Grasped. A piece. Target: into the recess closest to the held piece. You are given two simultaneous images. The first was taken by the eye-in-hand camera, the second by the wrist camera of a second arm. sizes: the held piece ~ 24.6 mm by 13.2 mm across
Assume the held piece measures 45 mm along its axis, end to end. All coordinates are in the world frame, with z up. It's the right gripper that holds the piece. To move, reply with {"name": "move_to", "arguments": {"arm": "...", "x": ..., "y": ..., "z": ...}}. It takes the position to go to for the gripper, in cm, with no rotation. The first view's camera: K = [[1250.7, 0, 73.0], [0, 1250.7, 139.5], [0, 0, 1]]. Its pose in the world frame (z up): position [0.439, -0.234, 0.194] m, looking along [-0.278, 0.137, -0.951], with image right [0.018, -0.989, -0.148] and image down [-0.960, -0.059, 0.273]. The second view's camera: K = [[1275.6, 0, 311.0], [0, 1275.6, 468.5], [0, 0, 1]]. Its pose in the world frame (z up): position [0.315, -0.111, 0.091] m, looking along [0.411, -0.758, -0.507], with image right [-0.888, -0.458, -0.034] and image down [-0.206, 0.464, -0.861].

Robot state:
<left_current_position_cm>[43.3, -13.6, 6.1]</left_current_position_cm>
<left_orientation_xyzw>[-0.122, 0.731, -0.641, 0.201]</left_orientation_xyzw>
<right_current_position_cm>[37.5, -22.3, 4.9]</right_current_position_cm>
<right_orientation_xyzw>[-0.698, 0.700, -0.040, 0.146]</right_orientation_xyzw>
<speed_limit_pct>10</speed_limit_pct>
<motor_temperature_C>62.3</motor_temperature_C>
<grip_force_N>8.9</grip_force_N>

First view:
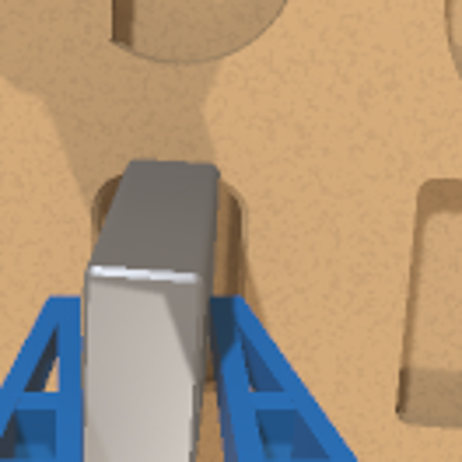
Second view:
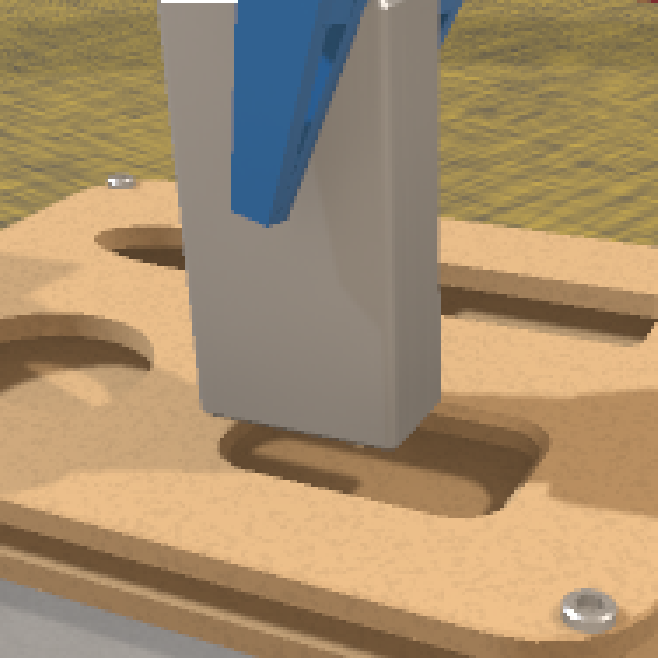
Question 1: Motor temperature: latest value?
62.3 C
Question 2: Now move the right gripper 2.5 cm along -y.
{"name": "move_to", "arguments": {"arm": "right", "x": 37.5, "y": -24.8, "z": 4.9}}
